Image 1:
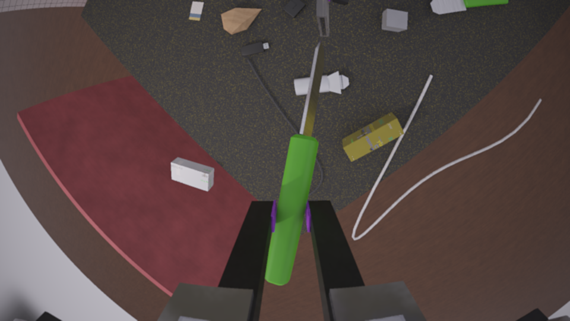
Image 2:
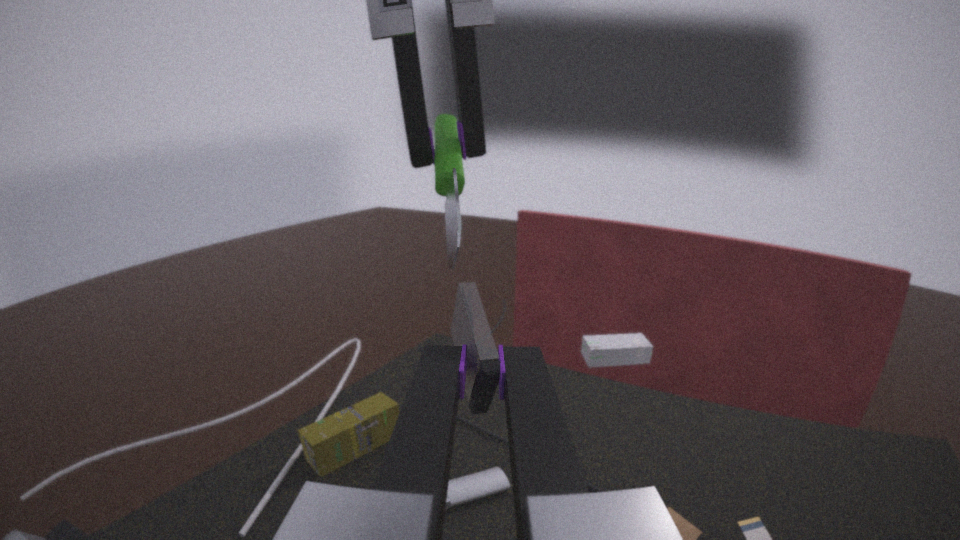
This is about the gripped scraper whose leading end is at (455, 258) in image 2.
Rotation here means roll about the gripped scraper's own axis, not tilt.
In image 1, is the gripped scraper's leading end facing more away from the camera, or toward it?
Away

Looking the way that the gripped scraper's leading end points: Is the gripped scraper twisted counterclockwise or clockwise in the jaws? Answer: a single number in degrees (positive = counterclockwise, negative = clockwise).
+16

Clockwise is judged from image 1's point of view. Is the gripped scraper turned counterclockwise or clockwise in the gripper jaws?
Counterclockwise
